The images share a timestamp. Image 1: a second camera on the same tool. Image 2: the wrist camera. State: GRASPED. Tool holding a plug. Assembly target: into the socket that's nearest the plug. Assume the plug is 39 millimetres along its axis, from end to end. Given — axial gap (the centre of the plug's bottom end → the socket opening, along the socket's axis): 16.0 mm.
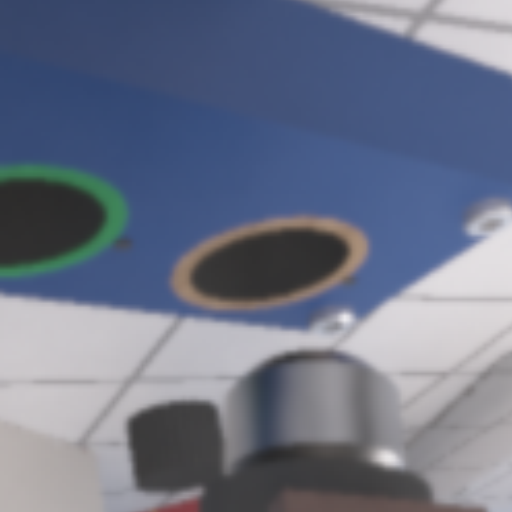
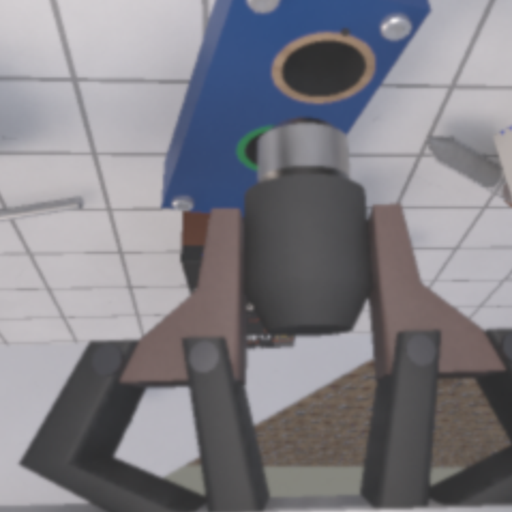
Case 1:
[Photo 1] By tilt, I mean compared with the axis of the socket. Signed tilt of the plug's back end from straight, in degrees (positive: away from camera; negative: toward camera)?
-6°

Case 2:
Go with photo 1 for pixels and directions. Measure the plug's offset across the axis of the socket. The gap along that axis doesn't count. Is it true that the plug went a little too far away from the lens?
No

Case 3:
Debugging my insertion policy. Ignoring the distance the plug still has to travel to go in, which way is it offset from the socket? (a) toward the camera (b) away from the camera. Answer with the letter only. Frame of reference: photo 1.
a

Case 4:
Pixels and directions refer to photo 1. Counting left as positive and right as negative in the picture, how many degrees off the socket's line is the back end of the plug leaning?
9°

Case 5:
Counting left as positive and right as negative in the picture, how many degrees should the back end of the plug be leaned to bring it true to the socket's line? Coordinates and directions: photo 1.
-9°

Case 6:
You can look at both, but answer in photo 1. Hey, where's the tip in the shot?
[311, 375]

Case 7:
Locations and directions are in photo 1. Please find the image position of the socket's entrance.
[270, 266]

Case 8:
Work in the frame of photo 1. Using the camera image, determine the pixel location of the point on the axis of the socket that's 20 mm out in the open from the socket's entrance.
[304, 429]

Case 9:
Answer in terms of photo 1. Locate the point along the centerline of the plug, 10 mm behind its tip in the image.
[314, 464]

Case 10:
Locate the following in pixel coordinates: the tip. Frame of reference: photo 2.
[302, 131]

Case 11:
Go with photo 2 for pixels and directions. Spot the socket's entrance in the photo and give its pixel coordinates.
[323, 70]

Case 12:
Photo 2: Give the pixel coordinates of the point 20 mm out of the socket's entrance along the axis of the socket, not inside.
[332, 144]

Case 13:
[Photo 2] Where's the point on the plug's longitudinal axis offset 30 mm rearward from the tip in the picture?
[308, 278]

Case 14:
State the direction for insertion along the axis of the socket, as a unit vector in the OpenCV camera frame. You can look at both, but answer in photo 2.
[-0.06, -0.80, 0.60]

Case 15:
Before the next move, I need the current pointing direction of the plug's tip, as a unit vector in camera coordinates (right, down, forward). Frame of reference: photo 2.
[-0.03, -0.90, 0.44]

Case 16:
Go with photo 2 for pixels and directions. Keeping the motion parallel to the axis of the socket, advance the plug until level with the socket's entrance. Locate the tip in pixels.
[297, 72]

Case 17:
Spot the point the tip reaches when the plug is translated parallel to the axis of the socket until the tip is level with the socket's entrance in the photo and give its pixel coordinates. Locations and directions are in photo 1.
[282, 242]
